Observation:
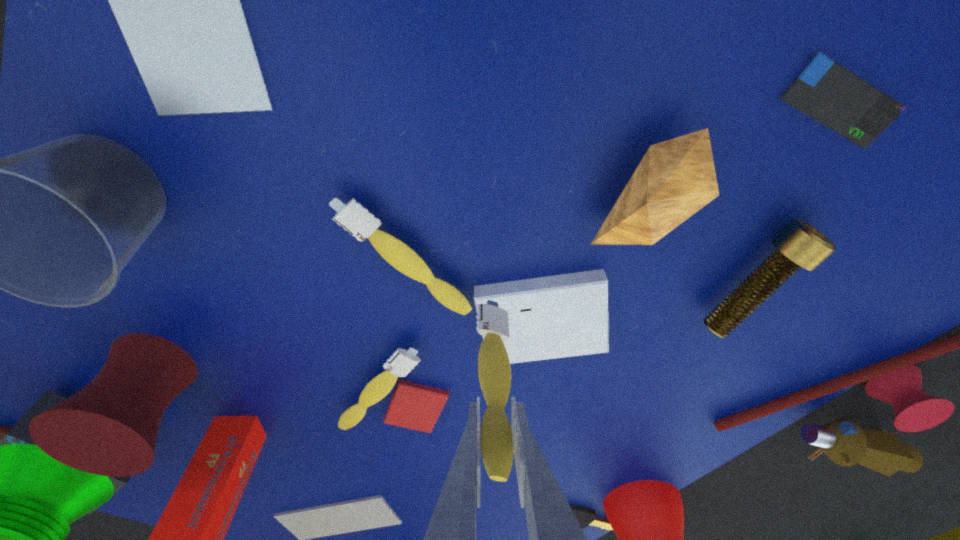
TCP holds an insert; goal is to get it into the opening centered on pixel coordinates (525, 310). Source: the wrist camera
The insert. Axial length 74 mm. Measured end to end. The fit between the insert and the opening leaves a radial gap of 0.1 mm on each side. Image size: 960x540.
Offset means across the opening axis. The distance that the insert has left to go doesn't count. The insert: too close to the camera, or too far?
Too close
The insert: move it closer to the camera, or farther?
Farther
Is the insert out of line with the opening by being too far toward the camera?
Yes
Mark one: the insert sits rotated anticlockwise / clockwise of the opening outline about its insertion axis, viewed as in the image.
clockwise
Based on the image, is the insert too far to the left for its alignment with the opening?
Yes
